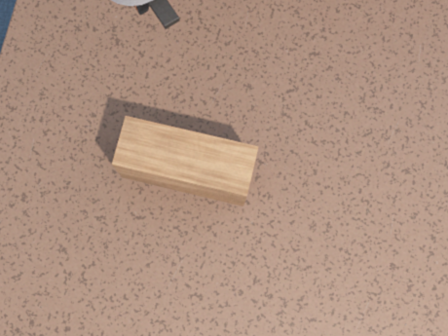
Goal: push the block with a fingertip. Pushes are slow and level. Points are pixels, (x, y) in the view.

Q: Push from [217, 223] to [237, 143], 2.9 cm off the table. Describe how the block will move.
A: It slides, and turns counterclockwise by about 45° (seen from above).
